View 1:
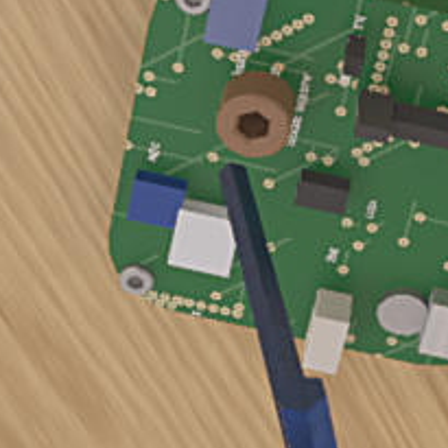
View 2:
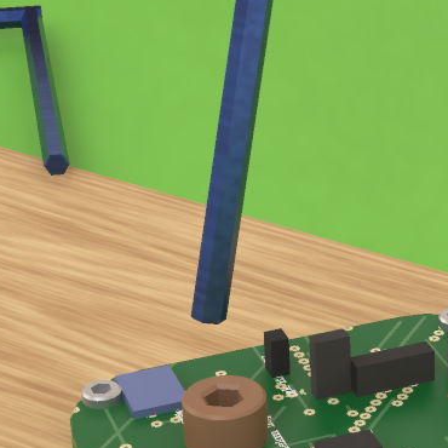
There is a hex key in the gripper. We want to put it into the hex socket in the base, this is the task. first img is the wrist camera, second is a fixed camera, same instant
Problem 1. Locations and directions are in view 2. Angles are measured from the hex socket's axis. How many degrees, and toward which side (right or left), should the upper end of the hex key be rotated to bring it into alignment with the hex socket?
11° to the left

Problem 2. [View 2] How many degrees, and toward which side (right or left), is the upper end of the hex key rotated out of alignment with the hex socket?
11° to the right

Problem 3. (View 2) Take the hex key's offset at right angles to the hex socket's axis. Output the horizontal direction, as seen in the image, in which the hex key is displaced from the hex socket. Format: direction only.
left

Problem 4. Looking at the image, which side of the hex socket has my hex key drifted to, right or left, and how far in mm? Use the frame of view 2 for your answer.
Left, 1 mm

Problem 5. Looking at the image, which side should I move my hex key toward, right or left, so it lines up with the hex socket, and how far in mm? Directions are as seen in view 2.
Right, 1 mm

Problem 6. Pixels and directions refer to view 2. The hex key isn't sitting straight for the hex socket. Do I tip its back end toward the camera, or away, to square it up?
Toward

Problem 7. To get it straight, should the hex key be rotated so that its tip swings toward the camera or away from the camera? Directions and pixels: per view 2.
Away from the camera

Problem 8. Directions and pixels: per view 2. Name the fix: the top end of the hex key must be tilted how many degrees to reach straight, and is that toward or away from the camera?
13 degrees toward the camera
